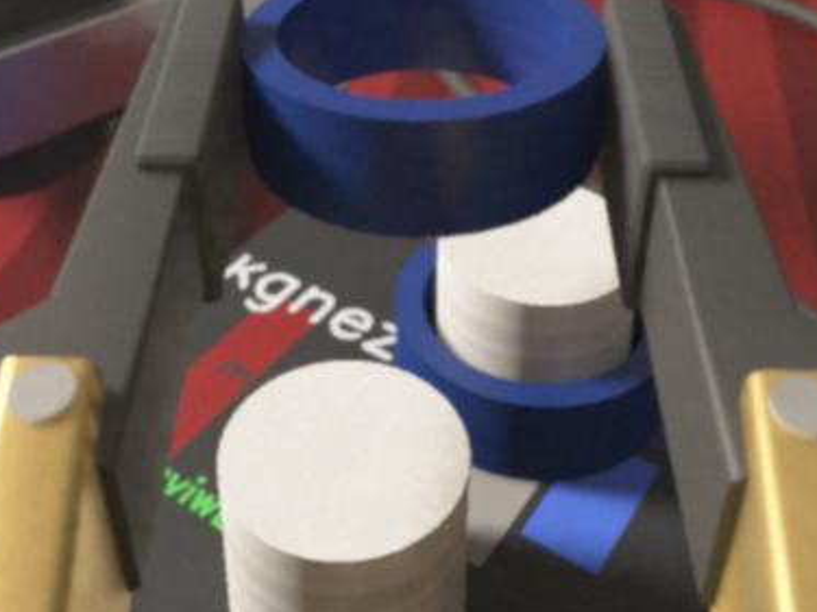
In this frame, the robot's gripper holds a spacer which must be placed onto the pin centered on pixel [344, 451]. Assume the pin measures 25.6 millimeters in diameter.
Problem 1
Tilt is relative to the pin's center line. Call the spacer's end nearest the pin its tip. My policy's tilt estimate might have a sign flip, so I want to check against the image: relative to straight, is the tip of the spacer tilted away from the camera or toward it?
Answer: The tip is tilted toward the camera.
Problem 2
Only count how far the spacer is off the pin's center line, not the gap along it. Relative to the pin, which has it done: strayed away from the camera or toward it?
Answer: away
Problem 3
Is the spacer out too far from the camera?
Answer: Yes
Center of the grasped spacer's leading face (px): [422, 135]
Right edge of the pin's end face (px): [469, 450]
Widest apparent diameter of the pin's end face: 251 px
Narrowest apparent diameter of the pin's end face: 198 px
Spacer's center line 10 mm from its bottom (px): [422, 52]
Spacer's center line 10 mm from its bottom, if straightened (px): [423, 53]
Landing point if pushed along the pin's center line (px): [420, 327]
